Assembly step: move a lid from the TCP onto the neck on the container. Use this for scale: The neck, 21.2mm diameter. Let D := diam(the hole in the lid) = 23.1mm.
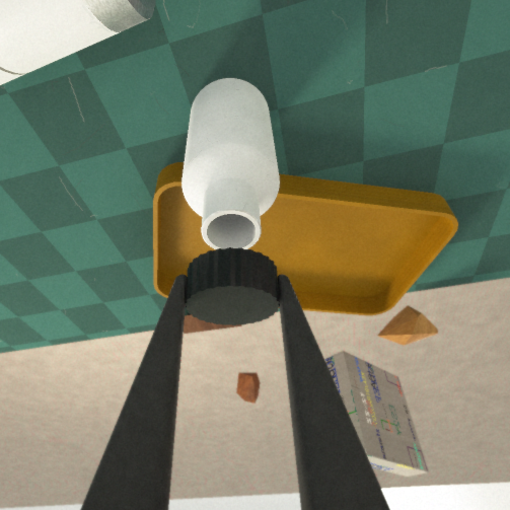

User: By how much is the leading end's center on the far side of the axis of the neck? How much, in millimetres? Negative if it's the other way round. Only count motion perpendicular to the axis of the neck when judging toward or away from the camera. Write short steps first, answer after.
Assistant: Leading end at (232, 272), neck at (231, 232)
Gap along the axis ≈ 20.2 mm
Pushed straight on, it lands at (231, 228)
Its miss has a component of 4.1 px to the near side
Scale that way ≈ 2.1 px/mm
Offset = 4.1 / 2.1 = 2.0 mm
=> -2.0
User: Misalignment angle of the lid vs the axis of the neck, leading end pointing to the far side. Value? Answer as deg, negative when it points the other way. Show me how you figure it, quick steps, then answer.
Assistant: If it were straight, the lid would be seen about 49° from end-on
It's seen about 60° from end-on
Its rear end leans 60 - 49 = 11° to the far side, so its leading end points to the near side
=> -11
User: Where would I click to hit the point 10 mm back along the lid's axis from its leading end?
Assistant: (232, 301)
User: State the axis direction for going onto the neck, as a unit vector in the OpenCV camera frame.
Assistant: [0.00, -0.76, 0.65]
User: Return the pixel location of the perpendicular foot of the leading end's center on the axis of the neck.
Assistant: (231, 276)
